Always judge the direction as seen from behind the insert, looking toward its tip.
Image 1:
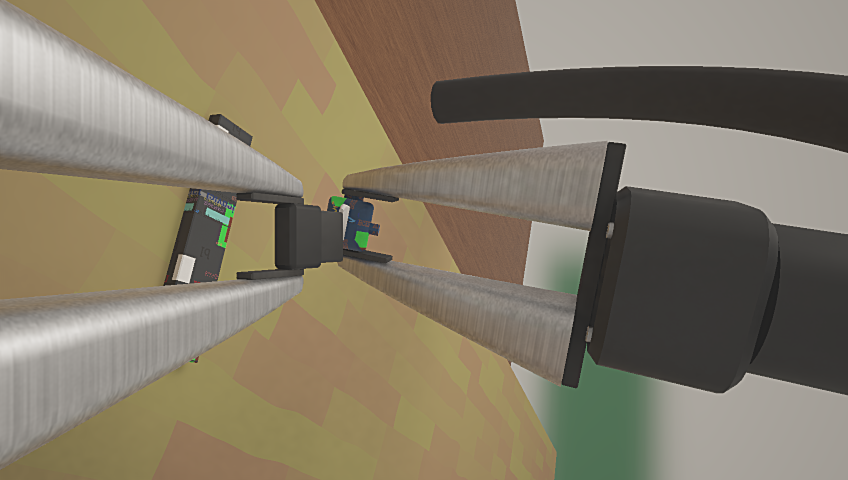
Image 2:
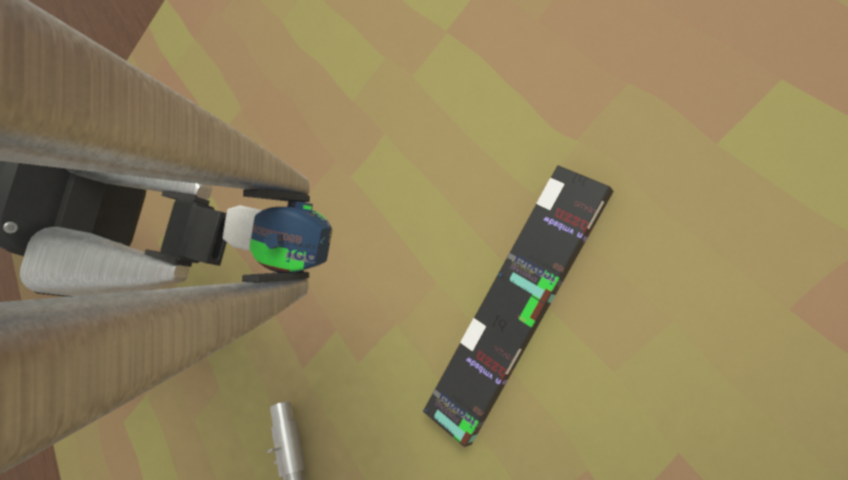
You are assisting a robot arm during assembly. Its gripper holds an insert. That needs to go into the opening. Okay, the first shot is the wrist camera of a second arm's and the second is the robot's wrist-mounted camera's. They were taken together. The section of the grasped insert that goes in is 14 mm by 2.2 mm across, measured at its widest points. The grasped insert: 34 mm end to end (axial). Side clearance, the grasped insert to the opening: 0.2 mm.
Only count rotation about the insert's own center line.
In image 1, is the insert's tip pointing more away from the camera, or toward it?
Toward
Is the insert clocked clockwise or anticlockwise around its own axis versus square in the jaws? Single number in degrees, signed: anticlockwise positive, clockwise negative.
4.0
